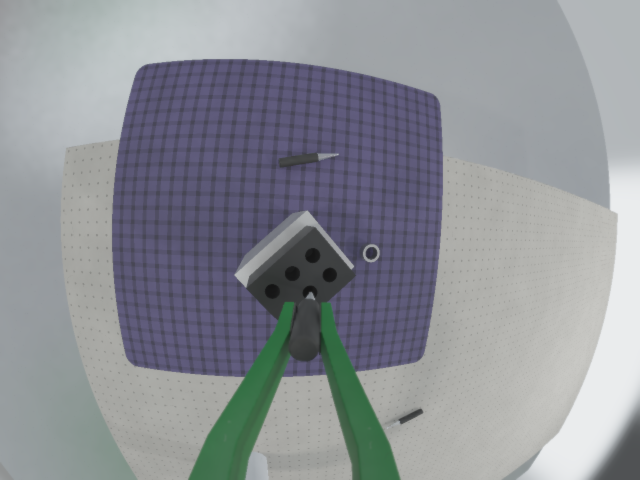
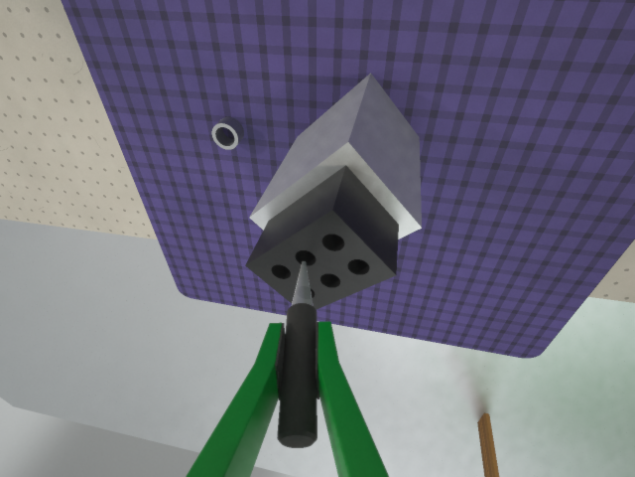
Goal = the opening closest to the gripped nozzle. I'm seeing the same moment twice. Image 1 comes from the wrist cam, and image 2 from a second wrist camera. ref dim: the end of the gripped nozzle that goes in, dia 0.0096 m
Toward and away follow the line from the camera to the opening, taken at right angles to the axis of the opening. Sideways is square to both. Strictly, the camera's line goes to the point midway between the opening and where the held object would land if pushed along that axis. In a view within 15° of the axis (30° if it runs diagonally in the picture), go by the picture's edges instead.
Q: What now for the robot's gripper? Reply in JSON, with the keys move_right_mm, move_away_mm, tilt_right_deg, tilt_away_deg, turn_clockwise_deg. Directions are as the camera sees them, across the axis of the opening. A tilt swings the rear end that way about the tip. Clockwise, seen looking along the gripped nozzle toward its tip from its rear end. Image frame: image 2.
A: {"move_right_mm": 0.0, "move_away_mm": -0.3, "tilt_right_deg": -12, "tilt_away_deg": 4, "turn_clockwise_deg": 0}
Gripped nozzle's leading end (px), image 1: [310, 293]
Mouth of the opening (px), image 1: [310, 292]
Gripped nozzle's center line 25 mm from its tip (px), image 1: [309, 306]
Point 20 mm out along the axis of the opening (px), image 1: [315, 301]
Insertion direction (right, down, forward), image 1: [-0.21, -0.08, 0.97]
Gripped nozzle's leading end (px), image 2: [303, 262]
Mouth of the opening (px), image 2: [305, 258]
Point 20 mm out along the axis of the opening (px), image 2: [294, 289]
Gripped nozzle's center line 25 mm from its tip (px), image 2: [302, 304]
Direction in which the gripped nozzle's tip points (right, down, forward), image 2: [0.00, -0.64, 0.77]
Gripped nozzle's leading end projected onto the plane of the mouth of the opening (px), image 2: [305, 258]
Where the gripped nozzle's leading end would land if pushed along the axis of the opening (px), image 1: [310, 292]

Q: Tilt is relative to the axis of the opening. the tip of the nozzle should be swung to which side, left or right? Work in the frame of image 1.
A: left
